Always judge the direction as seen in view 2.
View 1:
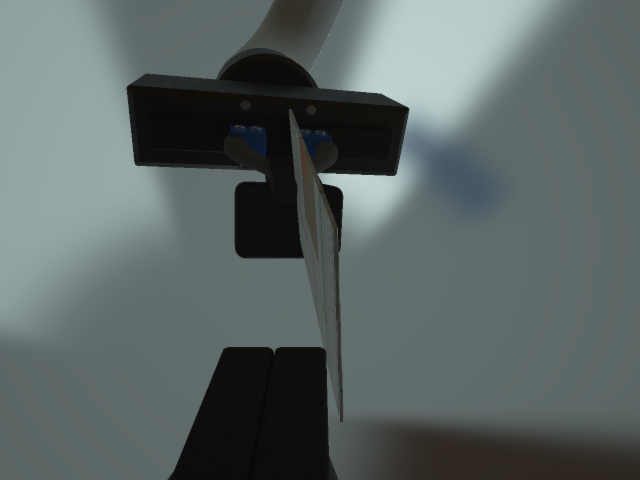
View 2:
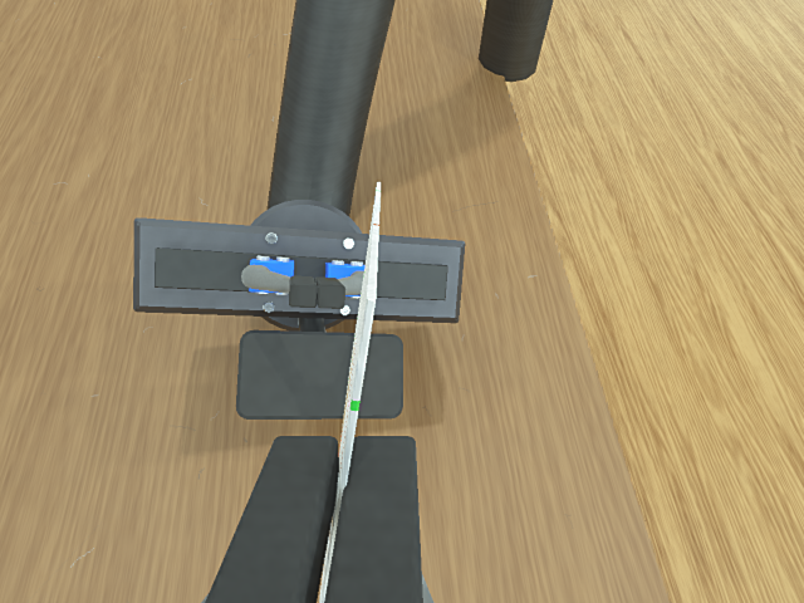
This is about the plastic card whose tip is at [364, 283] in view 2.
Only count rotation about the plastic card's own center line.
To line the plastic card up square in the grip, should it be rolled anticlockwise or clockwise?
Anticlockwise

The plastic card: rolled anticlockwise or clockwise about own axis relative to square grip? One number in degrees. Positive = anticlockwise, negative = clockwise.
-9
